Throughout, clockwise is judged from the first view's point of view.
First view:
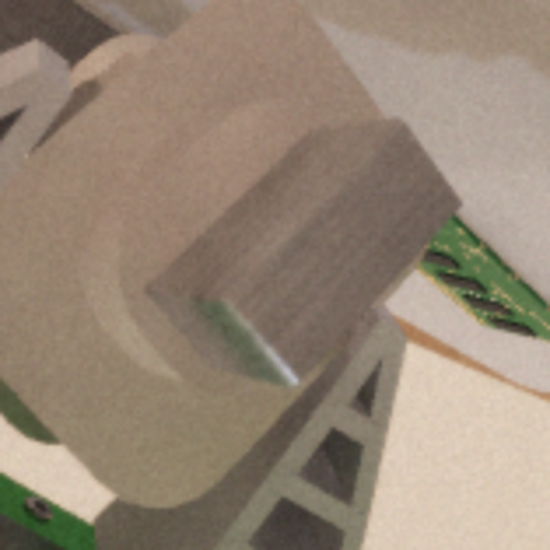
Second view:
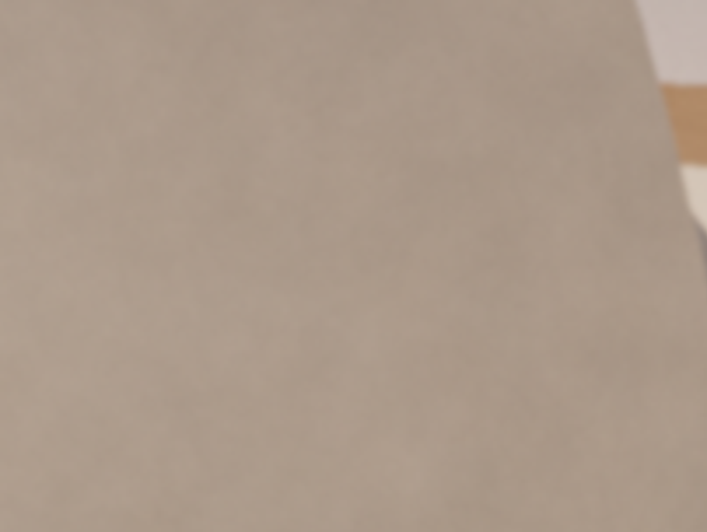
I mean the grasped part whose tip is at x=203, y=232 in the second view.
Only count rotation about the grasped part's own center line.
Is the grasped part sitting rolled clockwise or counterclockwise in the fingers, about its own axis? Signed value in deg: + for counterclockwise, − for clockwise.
-15

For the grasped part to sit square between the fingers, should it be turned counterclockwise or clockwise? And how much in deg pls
15° counterclockwise

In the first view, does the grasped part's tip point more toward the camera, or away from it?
Toward
